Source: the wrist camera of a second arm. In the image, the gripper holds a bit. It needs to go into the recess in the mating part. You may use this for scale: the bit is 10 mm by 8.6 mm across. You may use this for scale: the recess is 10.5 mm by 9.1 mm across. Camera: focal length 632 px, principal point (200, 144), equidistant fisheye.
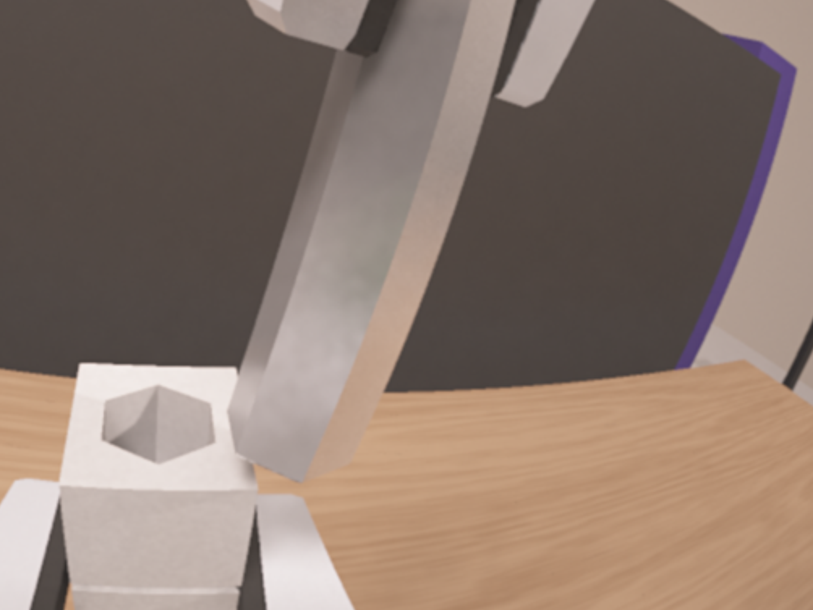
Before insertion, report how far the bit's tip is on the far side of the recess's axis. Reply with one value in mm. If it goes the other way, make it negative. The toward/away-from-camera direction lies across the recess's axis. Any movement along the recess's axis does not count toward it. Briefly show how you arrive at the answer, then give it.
Leading end at (284, 444), recess at (158, 421)
Gap along the axis ≈ 2.9 mm
Pushed straight in, it lands at (279, 471)
Its miss has a component of 39.2 px nearer to the camera
Scale that way ≈ 8.32 px/mm
Offset = 39.2 / 8.32 = 4.7 mm
=> -4.7
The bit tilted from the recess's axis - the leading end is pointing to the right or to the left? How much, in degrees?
left, 10 degrees
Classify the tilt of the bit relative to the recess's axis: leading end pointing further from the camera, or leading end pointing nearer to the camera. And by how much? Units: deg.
nearer, 5 degrees
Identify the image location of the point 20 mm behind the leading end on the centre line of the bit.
(377, 189)
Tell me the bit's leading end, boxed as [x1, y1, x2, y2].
[233, 411, 336, 480]
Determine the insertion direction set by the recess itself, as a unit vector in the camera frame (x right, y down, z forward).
[-0.06, 0.96, 0.26]
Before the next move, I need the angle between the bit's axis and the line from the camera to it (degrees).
55 degrees
